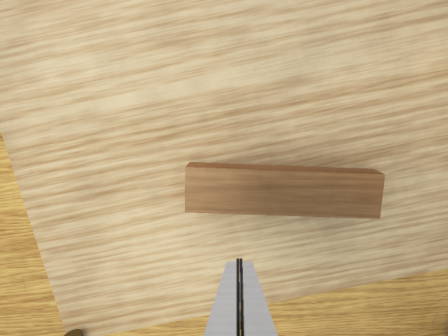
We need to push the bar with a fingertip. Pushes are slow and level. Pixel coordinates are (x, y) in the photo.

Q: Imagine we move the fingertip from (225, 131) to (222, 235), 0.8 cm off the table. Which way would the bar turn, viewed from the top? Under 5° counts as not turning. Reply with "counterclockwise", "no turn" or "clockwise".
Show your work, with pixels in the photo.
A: In the photo, it goes mostly down.
The center of mass is at (282, 189).
The push's line passes left of the center of mass.
Pushing down, left of the center of mass, turns it counterclockwise.
Answer: counterclockwise
